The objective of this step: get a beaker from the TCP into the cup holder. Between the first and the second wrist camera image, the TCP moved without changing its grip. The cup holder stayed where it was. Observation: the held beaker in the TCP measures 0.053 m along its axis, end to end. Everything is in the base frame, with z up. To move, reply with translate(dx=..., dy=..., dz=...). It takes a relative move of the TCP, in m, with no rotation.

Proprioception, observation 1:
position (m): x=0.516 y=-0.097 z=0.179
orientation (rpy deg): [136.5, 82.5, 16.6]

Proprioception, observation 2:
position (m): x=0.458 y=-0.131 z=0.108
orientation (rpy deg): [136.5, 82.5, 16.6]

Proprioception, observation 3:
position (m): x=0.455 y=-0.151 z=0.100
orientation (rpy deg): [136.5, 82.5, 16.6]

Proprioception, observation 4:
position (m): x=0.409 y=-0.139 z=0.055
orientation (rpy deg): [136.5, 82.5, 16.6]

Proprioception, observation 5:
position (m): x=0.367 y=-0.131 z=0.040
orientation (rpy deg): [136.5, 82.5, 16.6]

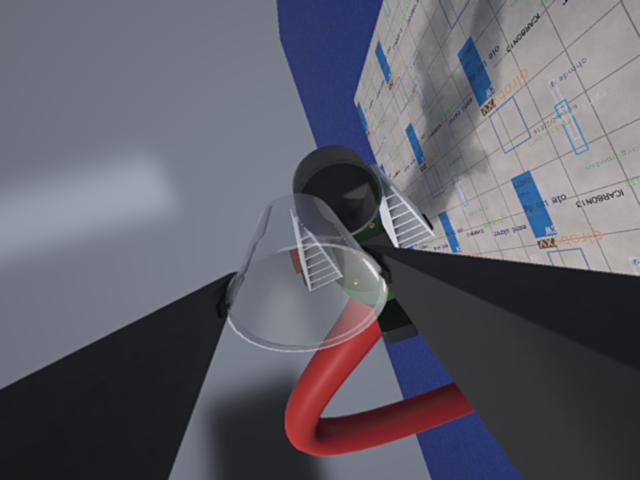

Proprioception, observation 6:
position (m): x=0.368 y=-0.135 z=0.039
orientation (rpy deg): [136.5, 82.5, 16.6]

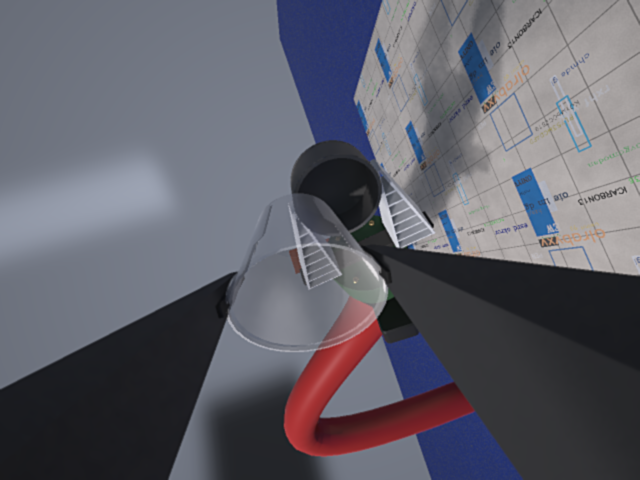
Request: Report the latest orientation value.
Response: [136.5, 82.5, 16.6]
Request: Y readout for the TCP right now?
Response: -0.135 m
